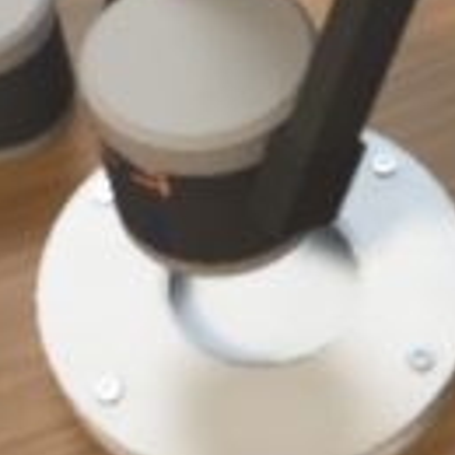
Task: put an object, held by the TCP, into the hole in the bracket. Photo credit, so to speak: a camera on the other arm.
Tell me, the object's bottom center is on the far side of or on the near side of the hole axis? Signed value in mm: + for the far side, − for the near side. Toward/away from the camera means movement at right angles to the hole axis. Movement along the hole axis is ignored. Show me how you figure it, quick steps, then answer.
Bottom at [220, 193], hole at [263, 274]
Gap along the axis ≈ 40.7 mm
Pushed straight in, it lands at [236, 290]
Its miss has a component of 12.6 px to the near side
Scale that way ≈ 3.47 px/mm
Offset = 12.6 / 3.47 = 3.6 mm
Answer: -3.6
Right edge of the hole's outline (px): [359, 260]
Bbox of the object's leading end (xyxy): [125, 119, 317, 274]
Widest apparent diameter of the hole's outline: 195 px
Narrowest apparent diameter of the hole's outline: 163 px
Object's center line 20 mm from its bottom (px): [211, 135]
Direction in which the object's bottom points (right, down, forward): [0.02, 0.74, 0.67]
